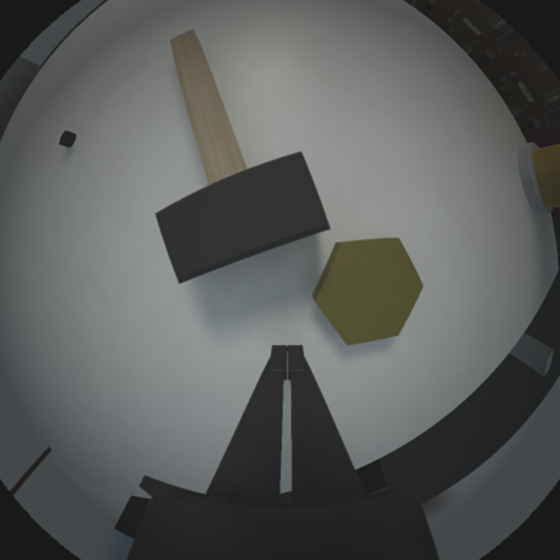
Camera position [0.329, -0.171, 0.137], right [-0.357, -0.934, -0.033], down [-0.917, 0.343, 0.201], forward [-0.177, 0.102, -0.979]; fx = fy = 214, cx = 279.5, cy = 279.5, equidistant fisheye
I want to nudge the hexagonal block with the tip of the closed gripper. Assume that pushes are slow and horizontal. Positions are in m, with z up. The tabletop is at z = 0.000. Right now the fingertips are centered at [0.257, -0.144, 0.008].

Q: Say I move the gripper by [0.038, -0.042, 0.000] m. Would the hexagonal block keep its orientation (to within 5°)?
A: No.

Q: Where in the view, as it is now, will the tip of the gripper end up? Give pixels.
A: [329, 278]

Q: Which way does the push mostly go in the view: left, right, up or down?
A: up

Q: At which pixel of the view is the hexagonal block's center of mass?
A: [370, 290]

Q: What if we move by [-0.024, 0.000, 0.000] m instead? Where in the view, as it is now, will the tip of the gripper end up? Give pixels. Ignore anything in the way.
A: [298, 375]
